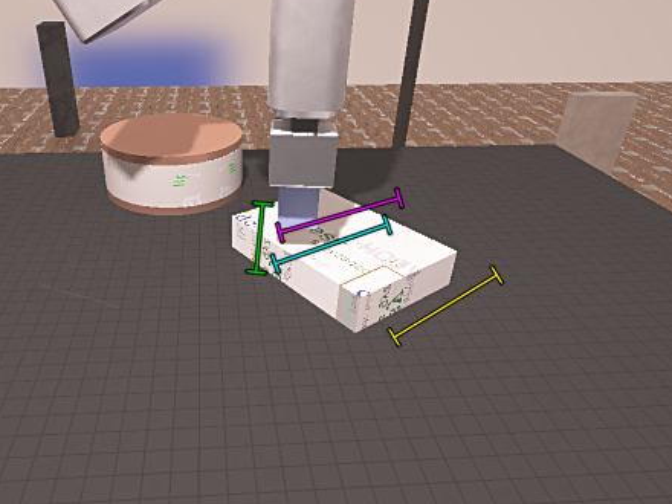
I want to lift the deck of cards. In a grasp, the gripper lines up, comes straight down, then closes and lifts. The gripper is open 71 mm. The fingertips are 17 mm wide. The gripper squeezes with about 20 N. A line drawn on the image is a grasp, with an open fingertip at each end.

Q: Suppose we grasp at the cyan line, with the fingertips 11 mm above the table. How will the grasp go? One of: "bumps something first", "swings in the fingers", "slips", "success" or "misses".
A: success
